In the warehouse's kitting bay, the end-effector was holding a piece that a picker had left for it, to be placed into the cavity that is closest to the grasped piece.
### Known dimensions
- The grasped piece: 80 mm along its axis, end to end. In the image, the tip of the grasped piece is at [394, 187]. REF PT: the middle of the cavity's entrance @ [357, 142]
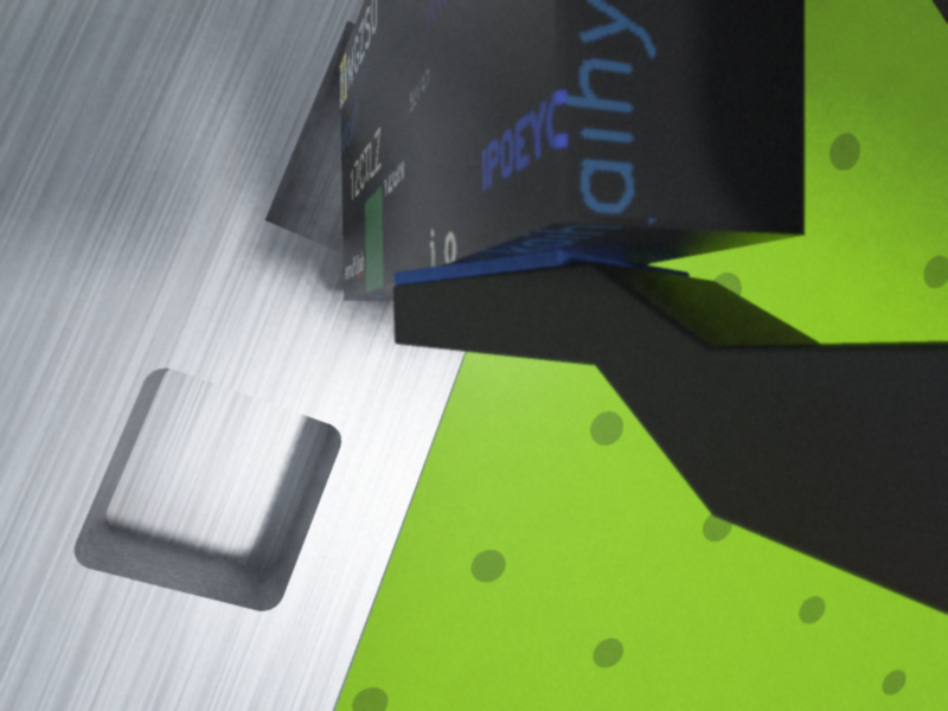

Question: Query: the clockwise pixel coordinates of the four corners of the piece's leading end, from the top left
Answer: [341, 68], [441, 81], [444, 299], [346, 298]

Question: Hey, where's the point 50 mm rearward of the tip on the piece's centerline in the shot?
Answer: [503, 82]

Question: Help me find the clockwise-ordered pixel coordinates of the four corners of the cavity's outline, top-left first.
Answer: [347, 20], [442, 71], [366, 264], [264, 220]

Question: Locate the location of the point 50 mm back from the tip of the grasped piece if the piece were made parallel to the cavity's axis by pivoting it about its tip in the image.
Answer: [491, 70]

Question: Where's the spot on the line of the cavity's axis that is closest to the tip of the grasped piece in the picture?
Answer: [365, 125]

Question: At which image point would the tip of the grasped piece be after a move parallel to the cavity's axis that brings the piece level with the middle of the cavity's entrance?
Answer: [384, 199]

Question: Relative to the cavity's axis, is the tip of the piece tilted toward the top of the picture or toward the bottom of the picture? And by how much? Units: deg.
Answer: up, 1°

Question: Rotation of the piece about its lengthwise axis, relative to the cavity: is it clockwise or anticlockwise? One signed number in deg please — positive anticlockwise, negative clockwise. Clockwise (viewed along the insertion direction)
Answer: 22

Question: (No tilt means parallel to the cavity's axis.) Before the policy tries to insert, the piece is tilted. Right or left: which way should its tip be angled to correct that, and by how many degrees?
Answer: Right, 2 degrees

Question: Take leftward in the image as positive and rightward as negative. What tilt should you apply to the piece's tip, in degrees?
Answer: -2°

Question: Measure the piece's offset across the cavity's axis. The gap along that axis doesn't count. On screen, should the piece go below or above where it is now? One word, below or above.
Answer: above

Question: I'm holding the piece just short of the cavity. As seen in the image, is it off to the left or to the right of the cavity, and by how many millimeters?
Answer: To the right, 5.1 mm

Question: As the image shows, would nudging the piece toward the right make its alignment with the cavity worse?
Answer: Yes

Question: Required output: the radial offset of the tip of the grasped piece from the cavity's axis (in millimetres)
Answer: 11.5 mm
